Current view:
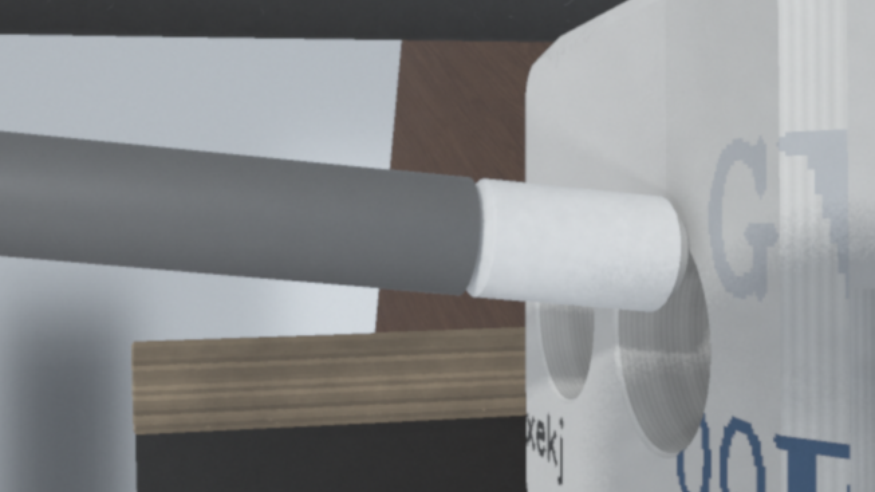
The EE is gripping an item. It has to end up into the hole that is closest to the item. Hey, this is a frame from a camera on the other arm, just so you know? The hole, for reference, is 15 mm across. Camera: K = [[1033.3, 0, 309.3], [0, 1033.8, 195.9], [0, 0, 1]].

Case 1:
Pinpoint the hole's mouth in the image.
[656, 337]
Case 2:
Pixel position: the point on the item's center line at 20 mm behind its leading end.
[359, 226]
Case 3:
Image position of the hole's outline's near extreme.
[708, 341]
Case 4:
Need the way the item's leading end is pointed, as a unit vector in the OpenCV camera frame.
[0.99, 0.09, 0.12]
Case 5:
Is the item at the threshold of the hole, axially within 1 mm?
Yes
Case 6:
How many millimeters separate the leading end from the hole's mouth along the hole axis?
0.4 mm
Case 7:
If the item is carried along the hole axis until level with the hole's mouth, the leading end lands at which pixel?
[673, 255]
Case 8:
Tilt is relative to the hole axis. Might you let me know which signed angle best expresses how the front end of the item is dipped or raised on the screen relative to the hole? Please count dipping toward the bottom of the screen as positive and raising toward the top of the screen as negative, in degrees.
+5°
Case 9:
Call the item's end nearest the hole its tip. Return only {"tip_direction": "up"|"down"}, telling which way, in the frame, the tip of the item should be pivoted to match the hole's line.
{"tip_direction": "up"}
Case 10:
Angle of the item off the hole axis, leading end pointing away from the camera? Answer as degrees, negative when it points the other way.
3
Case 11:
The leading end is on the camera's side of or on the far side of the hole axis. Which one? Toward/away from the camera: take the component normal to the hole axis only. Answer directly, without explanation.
Camera's side
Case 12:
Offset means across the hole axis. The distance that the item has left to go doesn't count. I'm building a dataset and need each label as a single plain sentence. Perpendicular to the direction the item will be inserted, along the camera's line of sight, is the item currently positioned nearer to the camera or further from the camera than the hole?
It is positioned nearer to the camera.
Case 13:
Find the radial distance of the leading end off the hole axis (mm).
6.2
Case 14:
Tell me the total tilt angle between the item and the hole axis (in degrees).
6
